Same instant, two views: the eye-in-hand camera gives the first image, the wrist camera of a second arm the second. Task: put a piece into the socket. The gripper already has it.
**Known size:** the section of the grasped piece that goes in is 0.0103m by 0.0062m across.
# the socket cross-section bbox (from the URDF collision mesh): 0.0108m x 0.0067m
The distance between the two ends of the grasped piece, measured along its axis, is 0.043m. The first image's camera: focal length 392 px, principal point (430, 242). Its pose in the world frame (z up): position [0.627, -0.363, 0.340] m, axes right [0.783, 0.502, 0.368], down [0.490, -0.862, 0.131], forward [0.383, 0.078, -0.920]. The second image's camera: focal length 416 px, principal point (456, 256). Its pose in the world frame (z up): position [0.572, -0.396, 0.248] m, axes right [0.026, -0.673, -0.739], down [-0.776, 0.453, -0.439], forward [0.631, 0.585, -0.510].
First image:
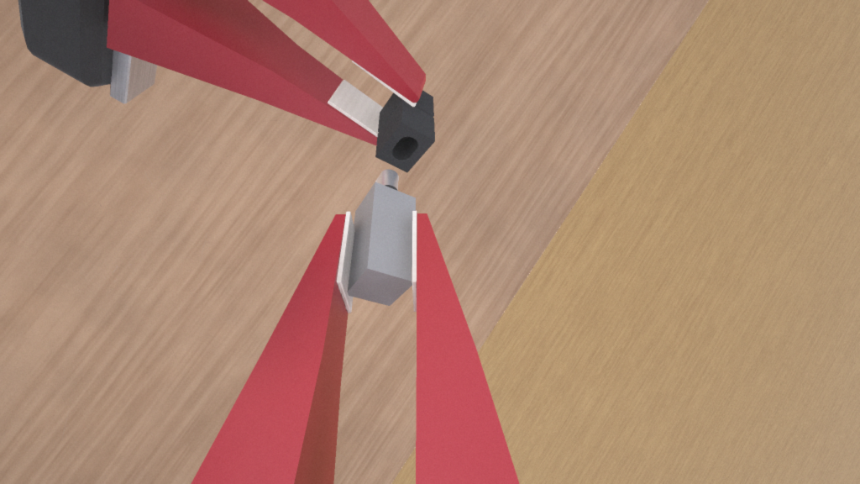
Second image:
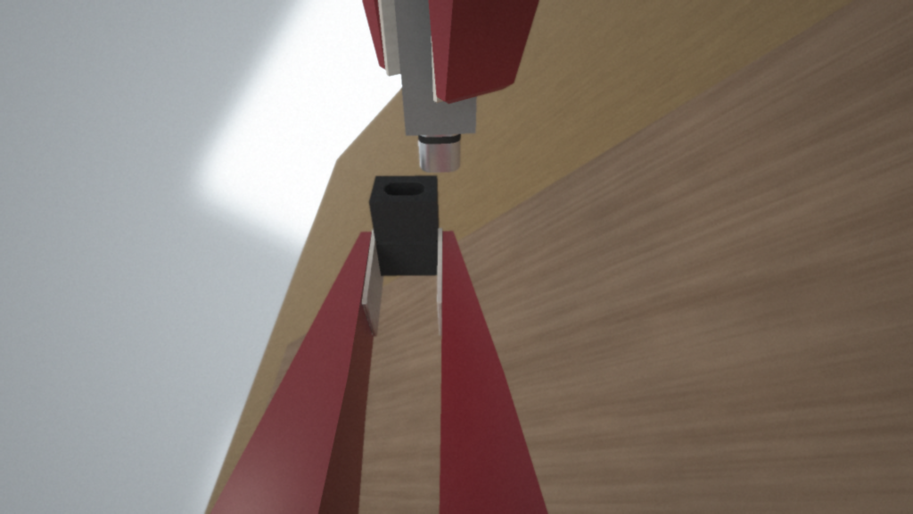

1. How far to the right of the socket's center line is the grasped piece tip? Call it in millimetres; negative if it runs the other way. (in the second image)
9.6
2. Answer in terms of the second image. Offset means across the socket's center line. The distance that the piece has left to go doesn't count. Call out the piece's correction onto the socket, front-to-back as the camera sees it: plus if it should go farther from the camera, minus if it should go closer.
+1.8 mm
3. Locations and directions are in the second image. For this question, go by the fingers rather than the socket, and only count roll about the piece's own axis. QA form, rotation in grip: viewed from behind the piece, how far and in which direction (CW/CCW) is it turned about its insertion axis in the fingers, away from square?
31° CW
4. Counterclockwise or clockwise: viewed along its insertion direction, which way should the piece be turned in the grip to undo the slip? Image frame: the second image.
It should be turned counterclockwise in the grip.
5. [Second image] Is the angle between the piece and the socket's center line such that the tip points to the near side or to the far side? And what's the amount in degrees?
0 degrees
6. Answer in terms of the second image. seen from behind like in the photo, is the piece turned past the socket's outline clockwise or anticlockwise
anticlockwise
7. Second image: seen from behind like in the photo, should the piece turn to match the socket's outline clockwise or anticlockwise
clockwise
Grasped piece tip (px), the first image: (386, 179)
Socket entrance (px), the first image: (404, 149)
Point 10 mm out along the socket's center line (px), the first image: (404, 169)
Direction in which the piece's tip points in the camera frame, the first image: [-0.02, -0.80, 0.60]
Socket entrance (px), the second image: (404, 188)
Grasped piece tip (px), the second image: (440, 166)
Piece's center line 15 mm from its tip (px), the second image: (438, 108)
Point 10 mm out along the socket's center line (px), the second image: (401, 153)
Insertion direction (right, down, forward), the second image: [0.00, 0.76, 0.65]
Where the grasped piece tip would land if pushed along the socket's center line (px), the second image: (441, 189)
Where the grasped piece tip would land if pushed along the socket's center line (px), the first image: (387, 165)
